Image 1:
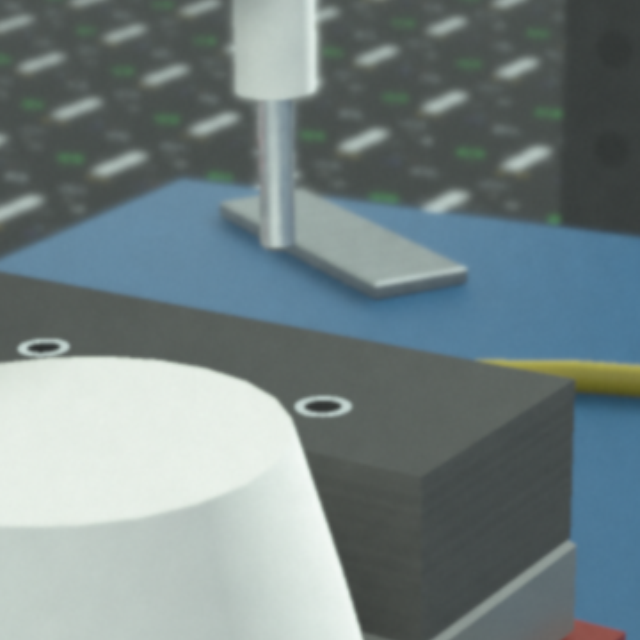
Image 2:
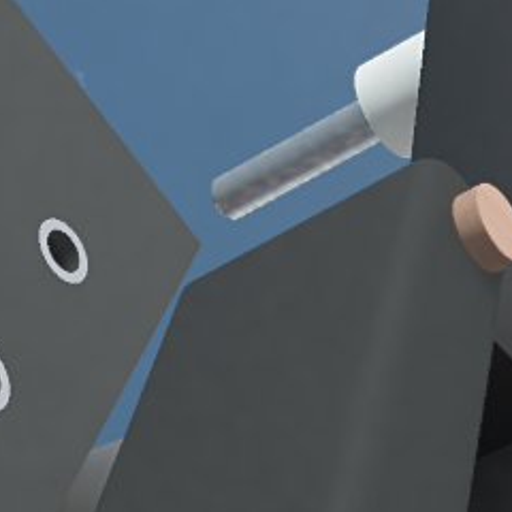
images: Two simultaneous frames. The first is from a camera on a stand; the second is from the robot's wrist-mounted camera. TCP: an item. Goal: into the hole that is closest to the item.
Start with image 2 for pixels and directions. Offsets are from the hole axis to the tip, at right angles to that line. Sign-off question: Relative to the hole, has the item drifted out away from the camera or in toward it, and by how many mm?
In toward the camera, 3.9 mm
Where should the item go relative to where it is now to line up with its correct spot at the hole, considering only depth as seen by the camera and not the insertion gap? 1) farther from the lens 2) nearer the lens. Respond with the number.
1
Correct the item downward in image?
No
